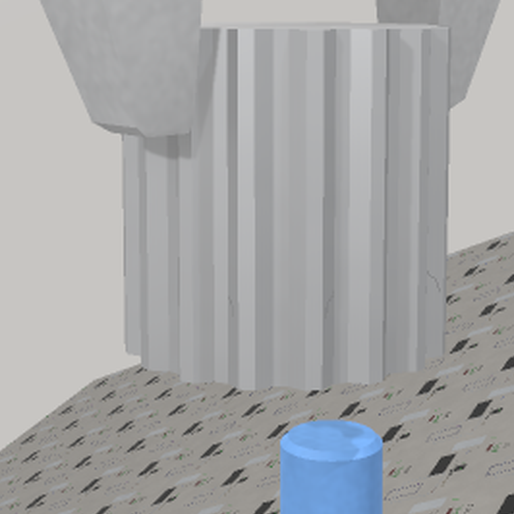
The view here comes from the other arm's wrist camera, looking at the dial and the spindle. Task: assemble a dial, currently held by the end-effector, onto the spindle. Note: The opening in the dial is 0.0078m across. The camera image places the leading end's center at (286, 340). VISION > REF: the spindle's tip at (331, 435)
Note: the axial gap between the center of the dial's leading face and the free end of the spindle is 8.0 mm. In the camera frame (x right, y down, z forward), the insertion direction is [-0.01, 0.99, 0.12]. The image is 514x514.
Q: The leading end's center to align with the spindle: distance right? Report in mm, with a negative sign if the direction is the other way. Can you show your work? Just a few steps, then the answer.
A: Leading end at (286, 340), spindle at (331, 435)
Gap along the axis ≈ 8.0 mm
Pushed straight on, it lands at (286, 450)
Its miss has a component of 45.3 px left
Scale that way ≈ 13.88 px/mm
Offset = 45.3 / 13.88 = 3.3 mm
So: +3.3
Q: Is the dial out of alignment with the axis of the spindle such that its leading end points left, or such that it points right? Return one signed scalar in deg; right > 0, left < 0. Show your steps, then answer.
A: Leading end at (286, 340)
20 mm back along its center line: (287, 53)
If it were straight, that would be at (287, 53)
The difference has a component of 0.0 px left
At about 14.72 px/mm, that's 0.0 / 14.72 = 0.0 mm
Its back end leans asin(0.0 / 20) = 0° that way
So: 0
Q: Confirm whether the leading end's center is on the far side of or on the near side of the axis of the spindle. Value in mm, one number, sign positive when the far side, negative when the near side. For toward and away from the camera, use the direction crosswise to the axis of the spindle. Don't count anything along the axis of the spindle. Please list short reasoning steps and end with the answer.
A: Leading end at (286, 340), spindle at (331, 435)
Gap along the axis ≈ 8.0 mm
Pushed straight on, it lands at (286, 450)
Its miss has a component of 15.6 px to the near side
Scale that way ≈ 5.04 px/mm
Offset = 15.6 / 5.04 = 3.1 mm
So: -3.1
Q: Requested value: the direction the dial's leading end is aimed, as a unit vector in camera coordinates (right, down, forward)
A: [-0.01, 0.99, 0.12]
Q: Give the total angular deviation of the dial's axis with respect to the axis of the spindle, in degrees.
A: 0
